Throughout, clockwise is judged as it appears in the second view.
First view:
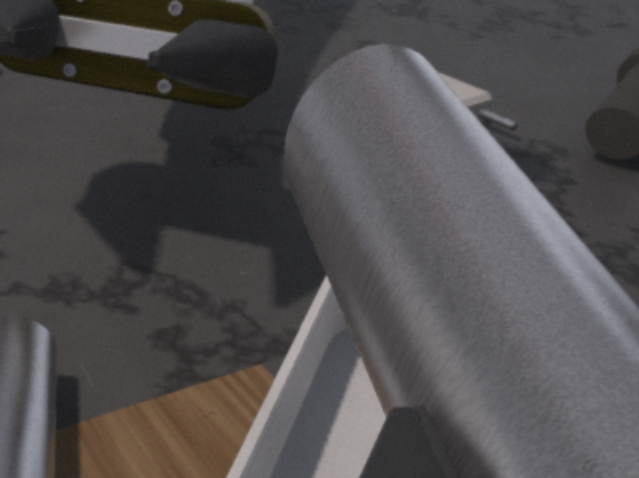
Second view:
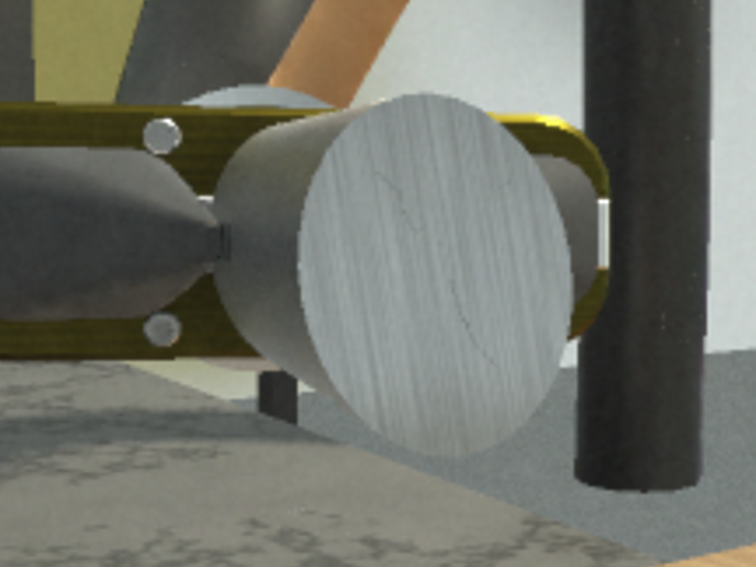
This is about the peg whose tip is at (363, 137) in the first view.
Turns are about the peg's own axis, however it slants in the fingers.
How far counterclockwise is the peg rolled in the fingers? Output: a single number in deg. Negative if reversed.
+10
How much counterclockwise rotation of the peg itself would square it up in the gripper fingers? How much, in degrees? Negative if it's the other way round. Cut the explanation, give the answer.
-10
